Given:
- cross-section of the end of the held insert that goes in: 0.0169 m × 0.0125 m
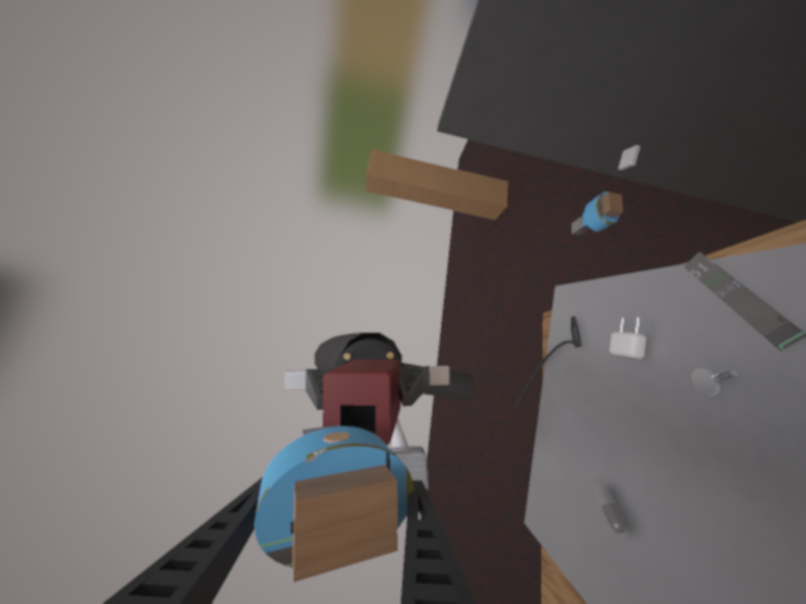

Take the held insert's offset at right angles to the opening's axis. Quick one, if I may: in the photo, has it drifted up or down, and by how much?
Down, 9 mm
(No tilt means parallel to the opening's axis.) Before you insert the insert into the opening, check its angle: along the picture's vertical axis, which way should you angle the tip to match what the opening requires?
Up
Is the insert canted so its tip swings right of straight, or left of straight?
Left
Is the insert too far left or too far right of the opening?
left
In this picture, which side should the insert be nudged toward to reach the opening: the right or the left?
It should be nudged toward the right.
